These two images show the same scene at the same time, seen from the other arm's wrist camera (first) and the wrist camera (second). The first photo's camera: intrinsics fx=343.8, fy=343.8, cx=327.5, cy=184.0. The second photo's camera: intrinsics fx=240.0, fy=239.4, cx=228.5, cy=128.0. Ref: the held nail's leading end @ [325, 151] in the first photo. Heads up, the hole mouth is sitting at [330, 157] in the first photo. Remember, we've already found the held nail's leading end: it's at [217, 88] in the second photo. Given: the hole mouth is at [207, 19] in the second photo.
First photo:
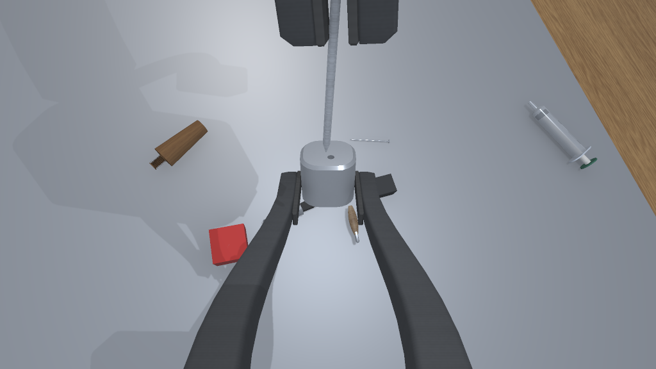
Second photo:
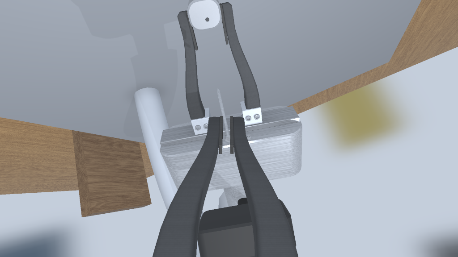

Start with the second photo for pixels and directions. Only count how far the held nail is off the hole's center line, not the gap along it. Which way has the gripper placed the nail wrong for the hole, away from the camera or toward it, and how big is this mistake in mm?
Away from the camera, 38 mm.
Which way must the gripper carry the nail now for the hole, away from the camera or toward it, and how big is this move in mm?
Toward the camera, 38 mm.
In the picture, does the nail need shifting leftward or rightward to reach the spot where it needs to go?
It needs shifting leftward.
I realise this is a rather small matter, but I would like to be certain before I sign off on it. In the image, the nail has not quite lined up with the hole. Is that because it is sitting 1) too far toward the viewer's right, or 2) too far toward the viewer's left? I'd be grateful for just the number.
1
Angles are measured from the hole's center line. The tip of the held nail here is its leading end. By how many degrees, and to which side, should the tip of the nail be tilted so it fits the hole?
3.7° to the right
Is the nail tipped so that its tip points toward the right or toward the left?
Its tip points toward the left.
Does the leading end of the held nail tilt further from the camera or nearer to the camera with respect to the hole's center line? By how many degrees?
6.2° nearer
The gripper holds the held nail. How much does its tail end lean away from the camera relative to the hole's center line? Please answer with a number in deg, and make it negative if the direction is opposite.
6.2
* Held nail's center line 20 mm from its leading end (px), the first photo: [330, 82]
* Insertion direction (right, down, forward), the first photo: [0.00, 0.77, 0.64]
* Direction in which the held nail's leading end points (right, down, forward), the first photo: [-0.05, 0.69, 0.73]
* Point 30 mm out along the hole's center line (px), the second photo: [208, 34]
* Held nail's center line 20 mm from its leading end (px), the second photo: [221, 106]
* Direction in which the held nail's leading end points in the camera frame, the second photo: [-0.16, -0.71, 0.69]
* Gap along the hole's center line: 29 mm
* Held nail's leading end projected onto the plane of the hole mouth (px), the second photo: [215, 69]
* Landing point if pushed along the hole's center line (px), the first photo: [326, 228]
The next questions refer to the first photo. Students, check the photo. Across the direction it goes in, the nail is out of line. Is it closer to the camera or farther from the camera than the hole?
Closer
